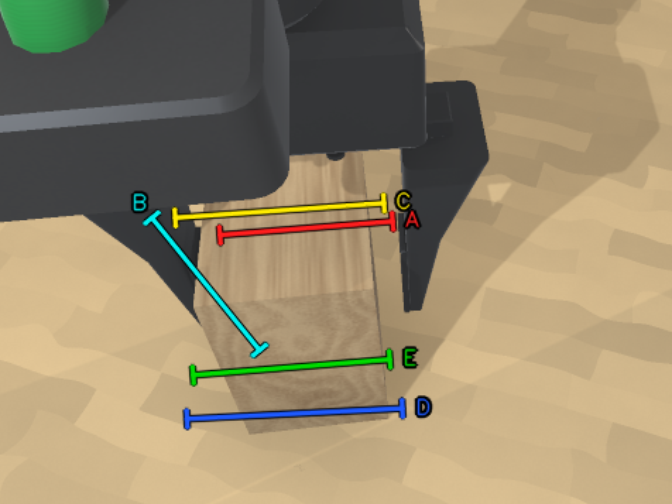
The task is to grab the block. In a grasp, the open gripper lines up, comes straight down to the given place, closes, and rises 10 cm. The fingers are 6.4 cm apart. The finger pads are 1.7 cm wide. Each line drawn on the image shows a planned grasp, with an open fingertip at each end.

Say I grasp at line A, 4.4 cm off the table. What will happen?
It's held firmly, and lifts cleanly.
